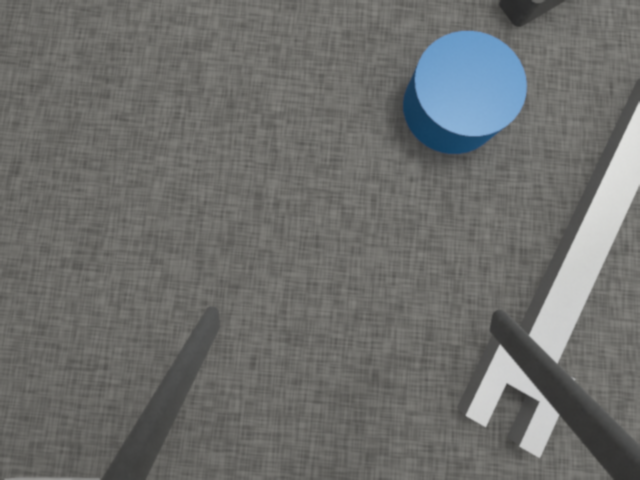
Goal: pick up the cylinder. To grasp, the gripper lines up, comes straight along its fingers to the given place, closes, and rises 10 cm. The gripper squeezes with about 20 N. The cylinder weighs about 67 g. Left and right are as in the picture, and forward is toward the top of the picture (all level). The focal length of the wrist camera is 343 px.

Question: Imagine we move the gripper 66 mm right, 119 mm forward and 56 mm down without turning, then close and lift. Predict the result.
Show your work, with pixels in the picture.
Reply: Open fingertips: (378, 83) and (545, 85)
Their height above the table: 24 mm
Way in: clear.
The fingers overlap it by 5 mm from their tips.
Width at the pads: 59 mm
Once gripped, the pads press on it head-on.
Weight: about 67 g
Center of mass: (460, 95)
The pads can hold that.
Answer: It's held firmly, and lifts cleanly.

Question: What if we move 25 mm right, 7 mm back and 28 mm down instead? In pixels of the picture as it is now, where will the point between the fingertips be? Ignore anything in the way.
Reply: (408, 328)

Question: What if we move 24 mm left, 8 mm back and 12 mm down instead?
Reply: (288, 338)

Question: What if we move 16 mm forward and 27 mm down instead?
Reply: (347, 273)

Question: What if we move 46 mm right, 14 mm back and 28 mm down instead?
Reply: (459, 346)
